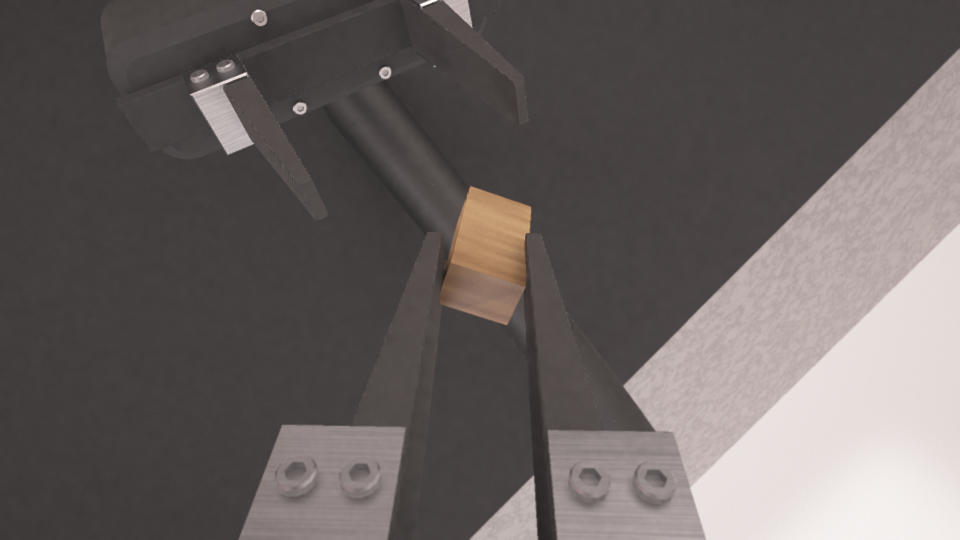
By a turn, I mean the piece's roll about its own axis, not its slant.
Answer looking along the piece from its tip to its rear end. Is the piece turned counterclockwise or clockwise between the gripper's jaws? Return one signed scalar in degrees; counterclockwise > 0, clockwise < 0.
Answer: 18

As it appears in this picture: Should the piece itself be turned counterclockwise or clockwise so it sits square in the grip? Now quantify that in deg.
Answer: Counterclockwise, 18°

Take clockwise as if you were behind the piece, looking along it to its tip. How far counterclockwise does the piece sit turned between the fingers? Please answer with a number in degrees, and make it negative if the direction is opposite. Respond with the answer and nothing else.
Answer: -18
